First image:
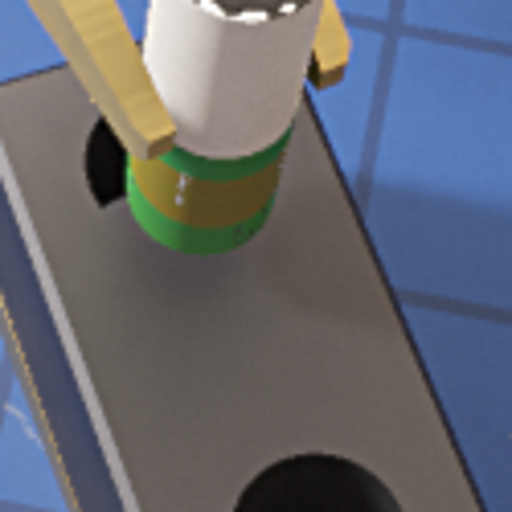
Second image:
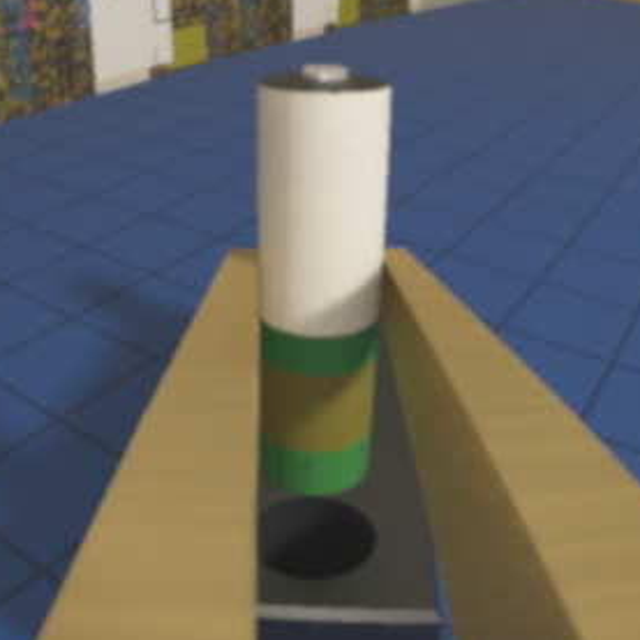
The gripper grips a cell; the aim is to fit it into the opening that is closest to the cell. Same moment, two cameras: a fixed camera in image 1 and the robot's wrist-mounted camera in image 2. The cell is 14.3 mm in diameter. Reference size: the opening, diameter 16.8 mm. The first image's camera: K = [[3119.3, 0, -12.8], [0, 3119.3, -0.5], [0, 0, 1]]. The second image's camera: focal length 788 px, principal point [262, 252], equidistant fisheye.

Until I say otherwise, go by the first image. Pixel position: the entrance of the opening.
[168, 163]

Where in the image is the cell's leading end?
[200, 187]

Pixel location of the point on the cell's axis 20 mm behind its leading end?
[218, 98]

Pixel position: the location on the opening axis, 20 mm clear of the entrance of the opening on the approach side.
[183, 75]

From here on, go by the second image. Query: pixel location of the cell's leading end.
[312, 464]

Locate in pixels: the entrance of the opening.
[312, 535]

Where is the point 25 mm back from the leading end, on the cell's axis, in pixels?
[319, 292]

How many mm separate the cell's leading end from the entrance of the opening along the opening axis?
7.2 mm

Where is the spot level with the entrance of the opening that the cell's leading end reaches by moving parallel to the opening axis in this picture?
[311, 505]

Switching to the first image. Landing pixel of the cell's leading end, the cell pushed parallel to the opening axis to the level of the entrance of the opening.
[194, 217]

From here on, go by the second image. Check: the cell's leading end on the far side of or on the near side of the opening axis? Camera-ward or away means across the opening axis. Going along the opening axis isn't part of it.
far side

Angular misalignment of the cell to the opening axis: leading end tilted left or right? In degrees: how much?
0 degrees
